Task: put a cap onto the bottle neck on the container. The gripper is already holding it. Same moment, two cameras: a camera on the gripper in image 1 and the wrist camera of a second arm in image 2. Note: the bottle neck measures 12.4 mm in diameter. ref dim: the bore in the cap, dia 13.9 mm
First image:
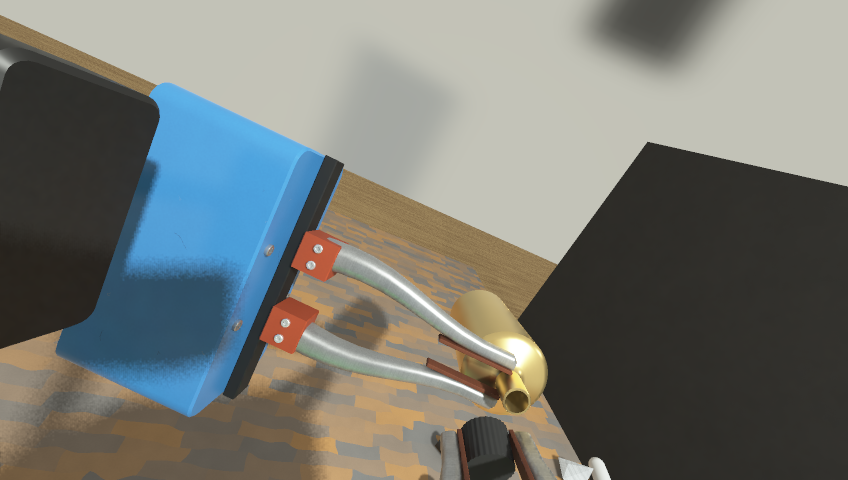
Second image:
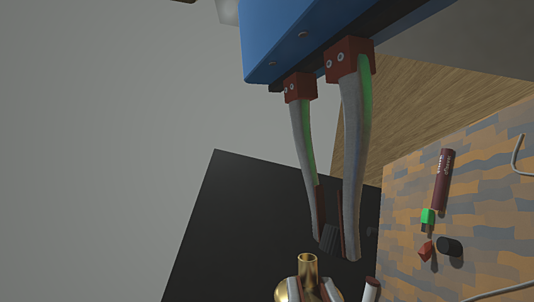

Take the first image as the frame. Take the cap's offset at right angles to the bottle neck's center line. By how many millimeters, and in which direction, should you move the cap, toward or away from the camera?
3.3 mm toward the camera
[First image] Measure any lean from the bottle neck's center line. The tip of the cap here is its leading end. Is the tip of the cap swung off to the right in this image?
Yes.
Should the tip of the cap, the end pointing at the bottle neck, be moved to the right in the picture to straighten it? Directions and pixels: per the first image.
No
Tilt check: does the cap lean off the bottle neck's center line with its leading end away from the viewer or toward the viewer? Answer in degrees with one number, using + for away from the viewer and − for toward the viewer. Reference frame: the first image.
-19
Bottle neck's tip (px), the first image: (516, 401)
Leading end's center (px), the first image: (483, 431)
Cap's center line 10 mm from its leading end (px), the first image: (487, 456)
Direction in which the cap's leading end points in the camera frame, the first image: [0.01, -0.44, 0.90]
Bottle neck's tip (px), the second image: (307, 257)
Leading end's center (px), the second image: (334, 253)
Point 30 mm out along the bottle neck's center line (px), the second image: (306, 210)
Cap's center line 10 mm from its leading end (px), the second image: (338, 236)
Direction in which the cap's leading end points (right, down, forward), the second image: [-0.31, 0.93, -0.17]
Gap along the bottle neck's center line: 7.0 mm
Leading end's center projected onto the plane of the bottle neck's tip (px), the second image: (334, 265)
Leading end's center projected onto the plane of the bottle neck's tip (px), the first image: (481, 420)
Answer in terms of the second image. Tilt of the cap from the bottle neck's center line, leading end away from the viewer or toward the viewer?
Toward
